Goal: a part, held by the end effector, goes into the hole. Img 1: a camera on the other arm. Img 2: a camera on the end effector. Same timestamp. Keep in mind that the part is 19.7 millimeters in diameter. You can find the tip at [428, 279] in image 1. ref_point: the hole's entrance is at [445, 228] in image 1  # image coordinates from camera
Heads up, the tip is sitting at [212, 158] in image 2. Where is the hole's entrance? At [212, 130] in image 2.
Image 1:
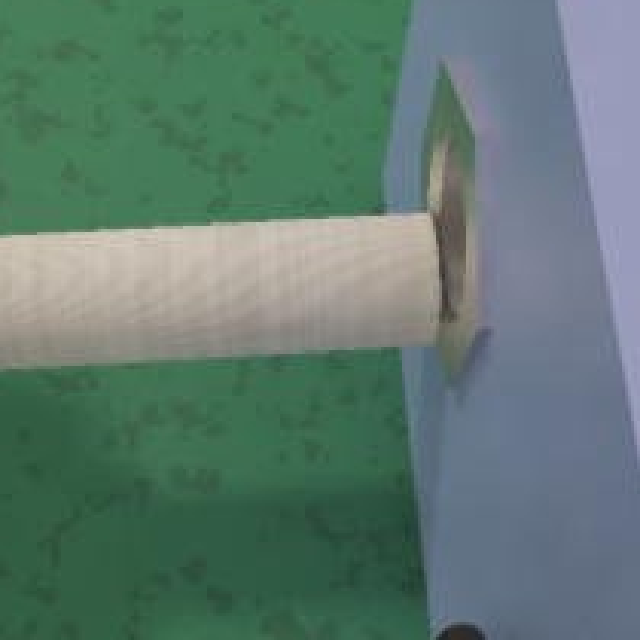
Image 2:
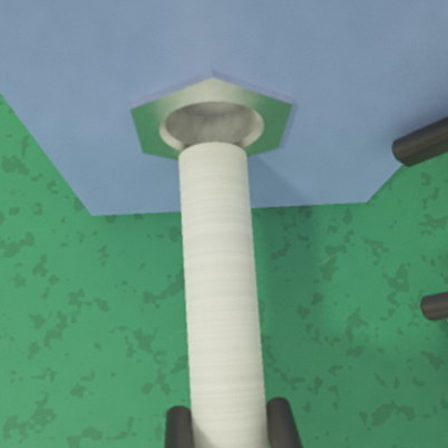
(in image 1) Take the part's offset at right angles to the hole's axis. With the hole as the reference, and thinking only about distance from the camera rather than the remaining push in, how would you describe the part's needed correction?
Closer to the camera
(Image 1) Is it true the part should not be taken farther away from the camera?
Yes
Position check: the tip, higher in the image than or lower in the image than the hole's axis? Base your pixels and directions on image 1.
Lower
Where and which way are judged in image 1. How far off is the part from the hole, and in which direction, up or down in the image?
7.1 mm down
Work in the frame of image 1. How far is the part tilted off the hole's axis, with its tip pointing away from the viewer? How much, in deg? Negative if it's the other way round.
-1
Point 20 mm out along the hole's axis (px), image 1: [298, 237]
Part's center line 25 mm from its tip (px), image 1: [262, 289]
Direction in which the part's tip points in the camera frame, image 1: [1.00, -0.06, 0.03]
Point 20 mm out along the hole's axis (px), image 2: [217, 203]
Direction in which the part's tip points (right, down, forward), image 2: [-0.07, -0.98, 0.17]
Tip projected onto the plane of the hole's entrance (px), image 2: [212, 157]
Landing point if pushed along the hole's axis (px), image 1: [430, 279]
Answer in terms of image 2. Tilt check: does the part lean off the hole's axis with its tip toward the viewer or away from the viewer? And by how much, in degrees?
0°
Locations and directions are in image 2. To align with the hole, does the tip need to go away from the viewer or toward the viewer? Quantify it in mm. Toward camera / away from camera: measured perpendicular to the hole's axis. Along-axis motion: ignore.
15.6 mm toward
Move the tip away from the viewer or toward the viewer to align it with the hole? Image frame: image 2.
Toward
